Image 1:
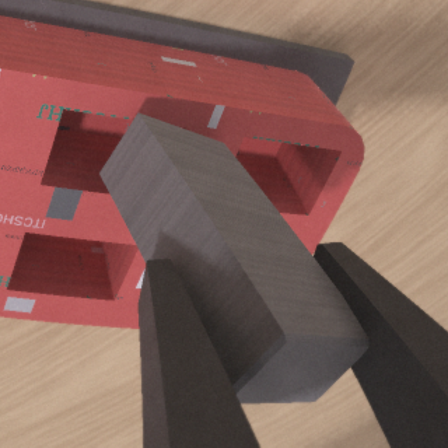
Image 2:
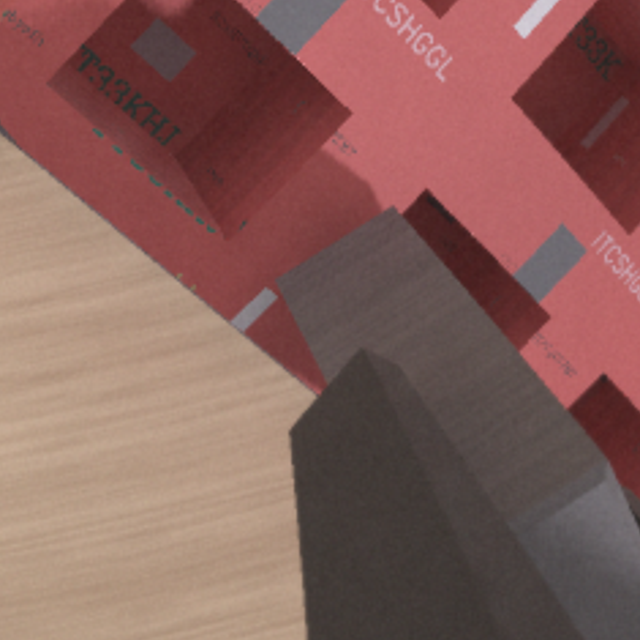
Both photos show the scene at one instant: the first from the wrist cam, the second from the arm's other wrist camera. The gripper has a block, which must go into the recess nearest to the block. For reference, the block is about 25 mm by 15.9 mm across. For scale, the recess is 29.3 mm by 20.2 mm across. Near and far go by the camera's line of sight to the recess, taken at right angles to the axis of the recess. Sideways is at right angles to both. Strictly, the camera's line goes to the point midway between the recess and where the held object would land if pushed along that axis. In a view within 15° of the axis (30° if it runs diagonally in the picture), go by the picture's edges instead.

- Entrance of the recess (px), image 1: (114, 157)
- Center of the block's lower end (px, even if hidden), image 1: (162, 155)
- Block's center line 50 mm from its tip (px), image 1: (272, 326)
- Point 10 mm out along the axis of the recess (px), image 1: (123, 184)
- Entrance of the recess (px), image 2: (435, 314)
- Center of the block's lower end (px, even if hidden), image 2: (379, 322)
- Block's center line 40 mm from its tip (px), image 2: (490, 496)
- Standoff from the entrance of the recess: 4.3 mm
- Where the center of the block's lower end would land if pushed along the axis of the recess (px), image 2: (366, 305)
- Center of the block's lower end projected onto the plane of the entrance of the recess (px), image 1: (157, 144)
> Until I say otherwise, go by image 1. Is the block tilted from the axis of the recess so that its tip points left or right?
Left
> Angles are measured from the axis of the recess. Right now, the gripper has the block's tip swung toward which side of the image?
Left
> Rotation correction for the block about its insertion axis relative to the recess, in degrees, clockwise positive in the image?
-14.5
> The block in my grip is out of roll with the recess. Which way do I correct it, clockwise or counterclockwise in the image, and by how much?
Counterclockwise, by 14.5°.
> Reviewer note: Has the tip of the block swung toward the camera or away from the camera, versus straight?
The tip has swung 5.0° toward the camera.
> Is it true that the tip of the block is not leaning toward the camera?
No
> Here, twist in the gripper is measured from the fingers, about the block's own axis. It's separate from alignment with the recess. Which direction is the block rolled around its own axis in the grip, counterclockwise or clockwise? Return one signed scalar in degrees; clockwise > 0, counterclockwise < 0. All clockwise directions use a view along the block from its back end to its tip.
25.0
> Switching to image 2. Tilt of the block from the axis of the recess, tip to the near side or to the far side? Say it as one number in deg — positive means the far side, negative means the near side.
9.2
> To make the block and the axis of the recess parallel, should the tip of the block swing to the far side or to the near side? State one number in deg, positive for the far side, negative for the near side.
-9.2
